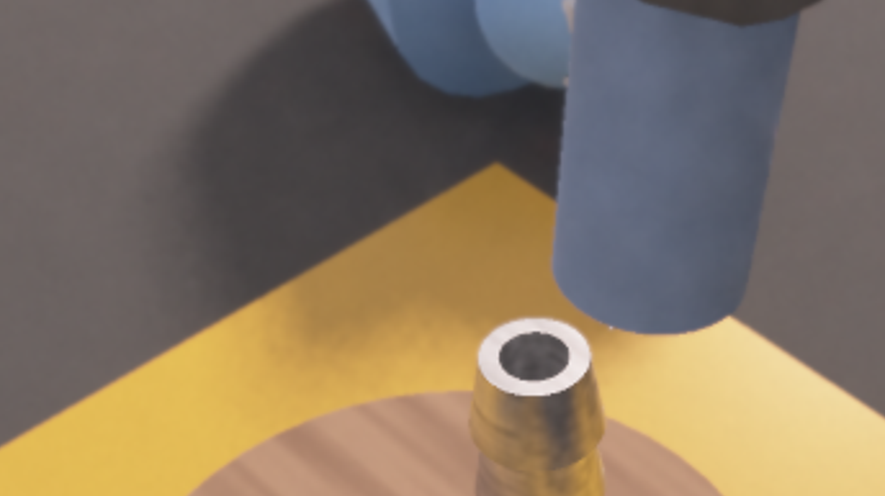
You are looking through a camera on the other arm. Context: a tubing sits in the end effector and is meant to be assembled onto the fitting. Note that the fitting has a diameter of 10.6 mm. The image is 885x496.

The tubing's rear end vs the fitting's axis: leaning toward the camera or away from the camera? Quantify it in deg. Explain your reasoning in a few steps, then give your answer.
Leading end at (649, 273)
10 mm back along its center line: (666, 151)
If it were straight, that would be at (652, 154)
The difference has a component of 3.7 px away from the camera
At about 9.64 px/mm, that's 3.7 / 9.64 = 0.4 mm
Its rear end leans asin(0.4 / 10) = 2° that way, so its leading end points toward the camera
=> Away, 2°
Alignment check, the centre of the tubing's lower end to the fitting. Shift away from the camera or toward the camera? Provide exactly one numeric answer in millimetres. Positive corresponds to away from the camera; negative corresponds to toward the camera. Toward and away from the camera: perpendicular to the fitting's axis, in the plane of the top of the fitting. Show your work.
Leading end at (649, 273), fitting at (534, 356)
Gap along the axis ≈ 10.6 mm
Pushed straight on, it lands at (647, 384)
Its miss has a component of 29.8 px toward the camera
Scale that way ≈ 9.54 px/mm
Offset = 29.8 / 9.54 = 3.1 mm
=> 3.1
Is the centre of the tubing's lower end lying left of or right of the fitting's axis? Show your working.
Leading end at (649, 273), fitting at (534, 356)
Gap along the axis ≈ 10.6 mm
Pushed straight on, it lands at (647, 384)
Its miss has a component of 112.6 px right
Scale that way ≈ 13.64 px/mm
Offset = 112.6 / 13.64 = 8.3 mm
=> Right
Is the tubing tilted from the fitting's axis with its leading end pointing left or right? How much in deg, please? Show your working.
Leading end at (649, 273)
10 mm back along its center line: (666, 151)
If it were straight, that would be at (652, 154)
The difference has a component of 14.8 px right
At about 15.69 px/mm, that's 14.8 / 15.69 = 0.9 mm
Its rear end leans asin(0.9 / 10) = 5° that way, so its leading end points left
=> Left, 5°
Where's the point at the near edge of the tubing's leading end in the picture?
(653, 338)
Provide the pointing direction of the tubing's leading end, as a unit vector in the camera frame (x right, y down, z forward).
[-0.11, 0.69, 0.71]
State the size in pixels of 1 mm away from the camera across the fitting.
9.4
